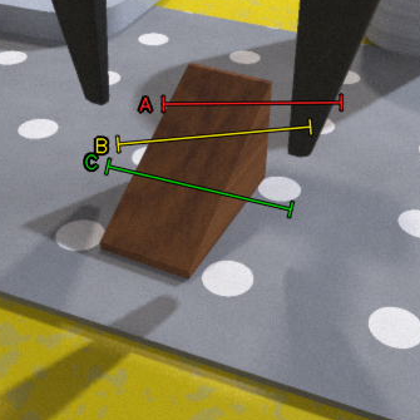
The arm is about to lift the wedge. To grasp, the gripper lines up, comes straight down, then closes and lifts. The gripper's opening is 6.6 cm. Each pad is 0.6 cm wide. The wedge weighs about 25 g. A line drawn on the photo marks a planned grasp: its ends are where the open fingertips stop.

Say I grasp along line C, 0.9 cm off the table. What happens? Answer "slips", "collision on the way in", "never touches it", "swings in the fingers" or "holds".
holds
